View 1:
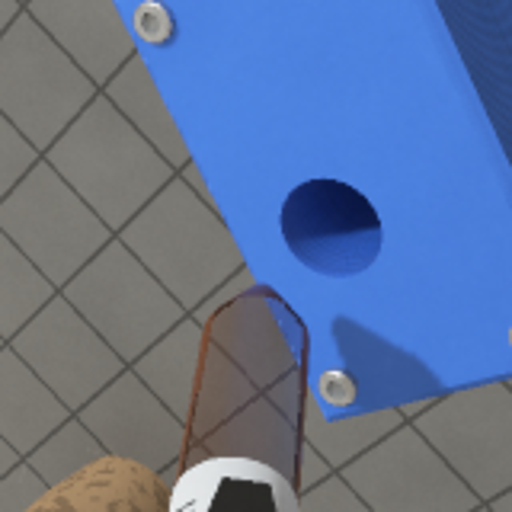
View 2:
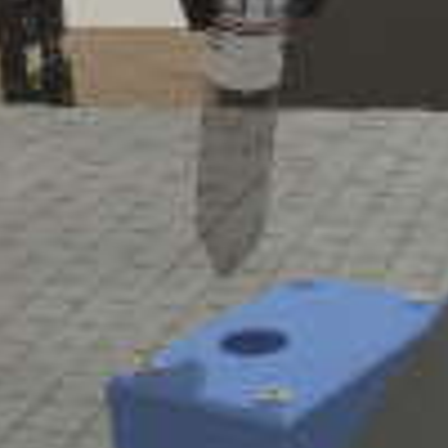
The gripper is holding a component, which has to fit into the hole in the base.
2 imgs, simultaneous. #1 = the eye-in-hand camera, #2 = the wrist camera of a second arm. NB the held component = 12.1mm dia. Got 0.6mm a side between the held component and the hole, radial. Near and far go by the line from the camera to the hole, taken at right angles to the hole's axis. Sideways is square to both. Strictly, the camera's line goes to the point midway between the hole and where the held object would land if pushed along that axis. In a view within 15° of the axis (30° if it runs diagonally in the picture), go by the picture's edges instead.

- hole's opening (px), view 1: (330, 228)
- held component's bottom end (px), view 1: (261, 293)
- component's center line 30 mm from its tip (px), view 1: (243, 441)
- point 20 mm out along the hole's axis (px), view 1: (263, 301)
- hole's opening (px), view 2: (253, 342)
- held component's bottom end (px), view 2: (225, 273)
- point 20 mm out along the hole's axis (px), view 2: (246, 238)
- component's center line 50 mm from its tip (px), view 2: (246, 20)
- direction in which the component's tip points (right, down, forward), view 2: [-0.11, 0.70, 0.71]
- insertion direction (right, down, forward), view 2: [0.04, 0.89, 0.45]
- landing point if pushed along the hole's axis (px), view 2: (230, 340)
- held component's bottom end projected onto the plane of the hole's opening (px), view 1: (305, 247)
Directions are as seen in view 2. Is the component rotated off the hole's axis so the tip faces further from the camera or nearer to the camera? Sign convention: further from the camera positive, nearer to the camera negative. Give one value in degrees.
+19
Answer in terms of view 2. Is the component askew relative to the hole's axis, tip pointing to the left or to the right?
left
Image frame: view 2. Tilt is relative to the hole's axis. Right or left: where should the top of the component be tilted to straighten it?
left
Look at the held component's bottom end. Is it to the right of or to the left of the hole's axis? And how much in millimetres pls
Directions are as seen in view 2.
left, 4.2 mm
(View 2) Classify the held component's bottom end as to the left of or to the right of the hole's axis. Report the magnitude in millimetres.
left, 4.2 mm
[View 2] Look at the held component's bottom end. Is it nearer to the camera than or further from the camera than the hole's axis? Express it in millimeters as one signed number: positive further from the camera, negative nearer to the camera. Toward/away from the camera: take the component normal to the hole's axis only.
+1.6
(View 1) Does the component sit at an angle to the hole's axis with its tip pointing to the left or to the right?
left
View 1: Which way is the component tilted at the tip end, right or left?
Left
